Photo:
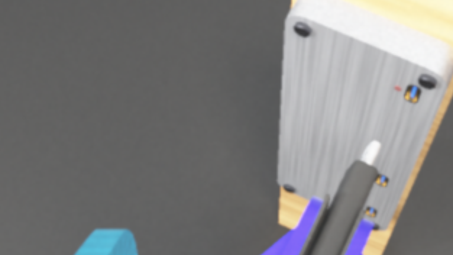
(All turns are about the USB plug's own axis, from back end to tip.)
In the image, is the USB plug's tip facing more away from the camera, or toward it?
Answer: Away
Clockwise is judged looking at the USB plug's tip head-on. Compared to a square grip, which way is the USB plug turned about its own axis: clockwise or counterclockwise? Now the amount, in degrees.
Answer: Counterclockwise, 10.9°
